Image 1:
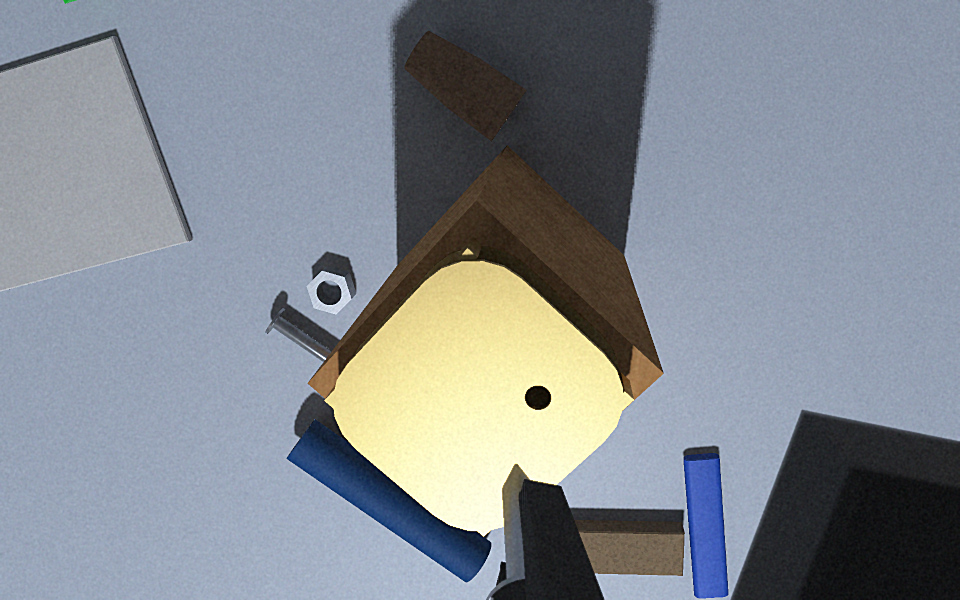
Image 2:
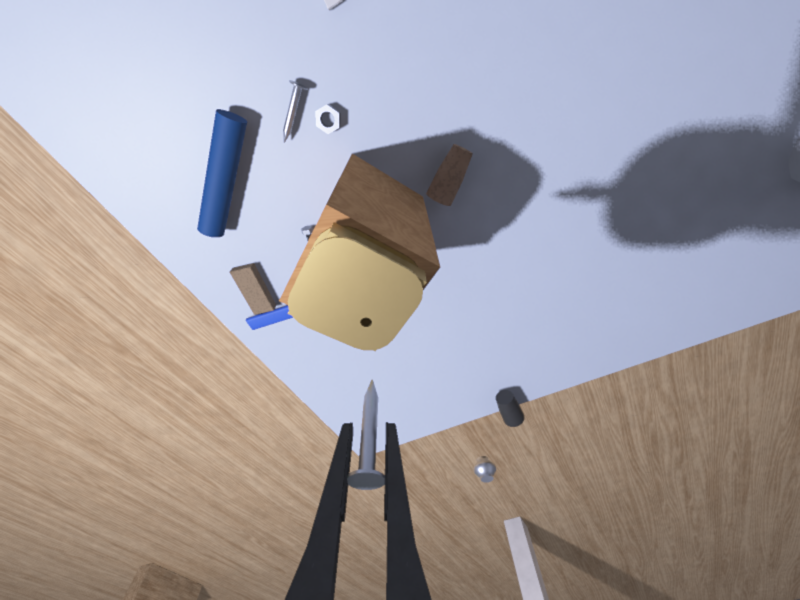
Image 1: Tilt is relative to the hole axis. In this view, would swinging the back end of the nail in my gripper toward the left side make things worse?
No
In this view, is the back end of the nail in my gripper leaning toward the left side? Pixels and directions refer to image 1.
No
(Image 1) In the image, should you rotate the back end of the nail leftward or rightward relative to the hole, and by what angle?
Leftward, 6°
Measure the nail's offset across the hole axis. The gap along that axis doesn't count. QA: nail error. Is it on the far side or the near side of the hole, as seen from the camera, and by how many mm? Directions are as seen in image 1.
Near side, 6.0 mm
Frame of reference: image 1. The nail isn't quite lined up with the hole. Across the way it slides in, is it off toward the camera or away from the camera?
toward
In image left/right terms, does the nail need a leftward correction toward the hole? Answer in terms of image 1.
No
